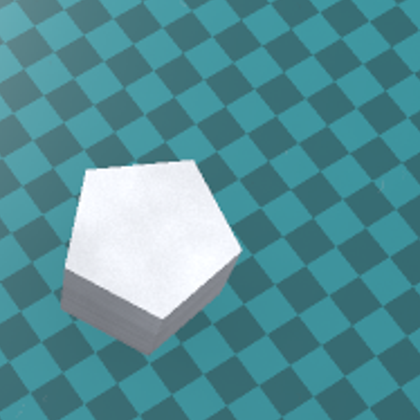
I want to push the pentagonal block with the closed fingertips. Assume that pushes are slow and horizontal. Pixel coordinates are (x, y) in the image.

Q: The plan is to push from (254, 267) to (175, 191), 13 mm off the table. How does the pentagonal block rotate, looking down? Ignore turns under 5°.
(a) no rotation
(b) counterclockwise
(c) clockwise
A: b
